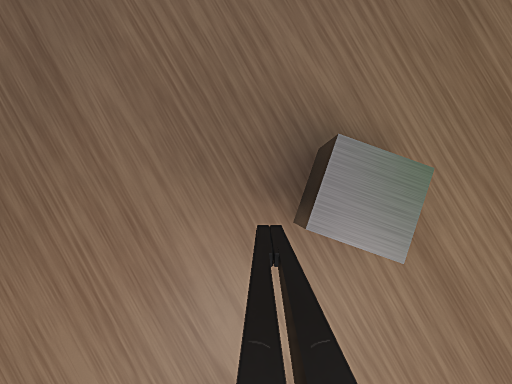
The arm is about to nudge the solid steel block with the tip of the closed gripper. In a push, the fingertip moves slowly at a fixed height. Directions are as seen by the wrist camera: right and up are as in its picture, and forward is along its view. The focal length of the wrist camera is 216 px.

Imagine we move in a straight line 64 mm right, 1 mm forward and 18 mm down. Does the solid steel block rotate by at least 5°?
No.

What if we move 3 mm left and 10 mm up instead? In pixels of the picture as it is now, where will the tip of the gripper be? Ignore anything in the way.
(263, 212)

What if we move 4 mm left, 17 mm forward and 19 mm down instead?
(261, 255)

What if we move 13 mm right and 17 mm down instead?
(291, 259)

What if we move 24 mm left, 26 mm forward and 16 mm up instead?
(231, 200)

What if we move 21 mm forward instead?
(267, 224)
